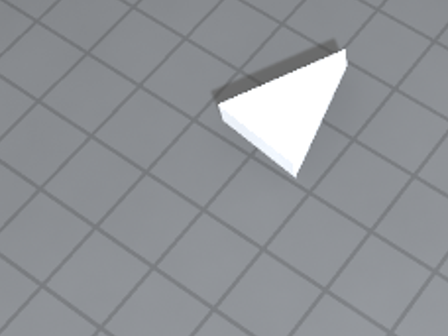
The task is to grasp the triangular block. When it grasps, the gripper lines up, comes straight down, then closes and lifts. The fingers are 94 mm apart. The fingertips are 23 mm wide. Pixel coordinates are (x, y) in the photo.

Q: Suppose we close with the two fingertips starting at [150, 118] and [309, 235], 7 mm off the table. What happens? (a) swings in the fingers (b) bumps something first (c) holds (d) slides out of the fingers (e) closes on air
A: e
